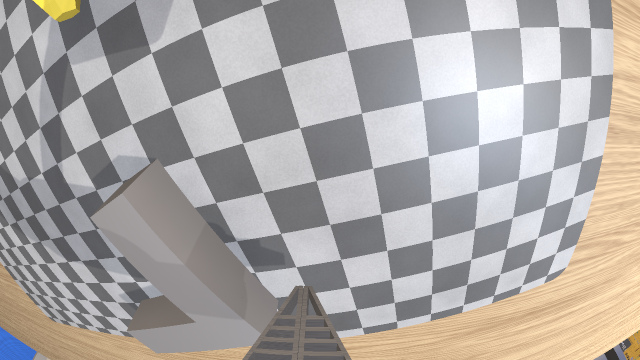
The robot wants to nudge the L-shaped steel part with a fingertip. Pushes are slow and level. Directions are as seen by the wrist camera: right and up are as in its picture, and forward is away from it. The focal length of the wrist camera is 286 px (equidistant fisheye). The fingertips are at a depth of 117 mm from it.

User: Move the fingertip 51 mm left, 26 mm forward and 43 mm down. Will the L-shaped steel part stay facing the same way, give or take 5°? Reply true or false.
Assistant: false

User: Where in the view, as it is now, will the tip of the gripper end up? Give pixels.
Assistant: [221, 336]

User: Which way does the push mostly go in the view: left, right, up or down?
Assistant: left

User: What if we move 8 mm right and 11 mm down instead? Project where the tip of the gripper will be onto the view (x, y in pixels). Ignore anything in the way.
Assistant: [323, 313]

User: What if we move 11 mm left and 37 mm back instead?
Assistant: [264, 332]
